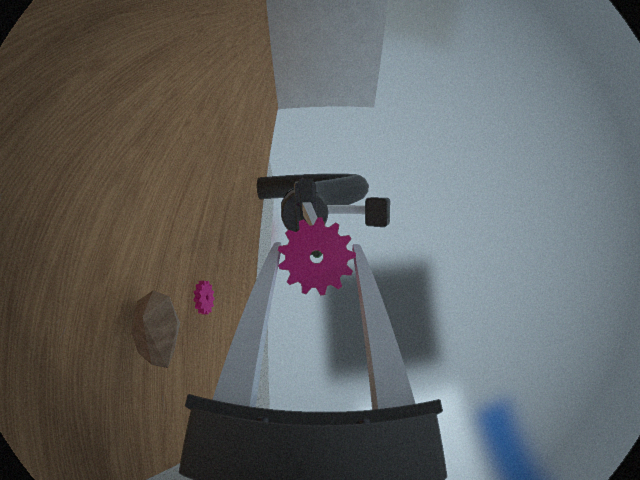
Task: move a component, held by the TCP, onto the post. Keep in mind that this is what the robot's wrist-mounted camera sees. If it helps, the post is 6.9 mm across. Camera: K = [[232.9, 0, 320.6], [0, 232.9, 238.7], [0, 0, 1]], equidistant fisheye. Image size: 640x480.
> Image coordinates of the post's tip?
(317,254)

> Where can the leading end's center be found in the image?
(316,256)

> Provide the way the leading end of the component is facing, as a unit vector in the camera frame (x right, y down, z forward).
[-0.02, 0.09, 1.00]

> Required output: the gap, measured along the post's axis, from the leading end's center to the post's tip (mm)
8.9 mm

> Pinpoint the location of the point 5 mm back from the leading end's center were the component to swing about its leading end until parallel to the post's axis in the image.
(316,259)

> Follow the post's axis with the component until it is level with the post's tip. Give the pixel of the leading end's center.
(317,252)

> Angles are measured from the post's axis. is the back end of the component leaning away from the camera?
no

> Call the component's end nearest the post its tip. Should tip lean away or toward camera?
toward
